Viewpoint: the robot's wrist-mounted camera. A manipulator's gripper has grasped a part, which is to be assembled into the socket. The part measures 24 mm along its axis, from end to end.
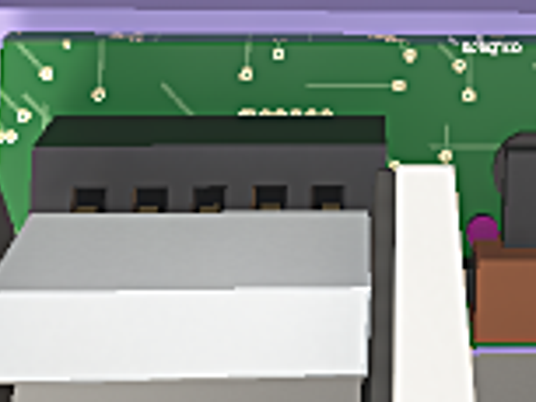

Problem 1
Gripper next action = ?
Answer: It's lined up and straight, so guide it straight in.
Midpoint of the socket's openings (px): [209, 203]
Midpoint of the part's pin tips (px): [210, 214]
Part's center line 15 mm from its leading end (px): [190, 285]
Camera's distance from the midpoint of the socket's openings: 14.0 cm
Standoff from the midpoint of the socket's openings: 2.4 mm
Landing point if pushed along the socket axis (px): [212, 204]
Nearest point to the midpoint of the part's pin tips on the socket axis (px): [206, 213]
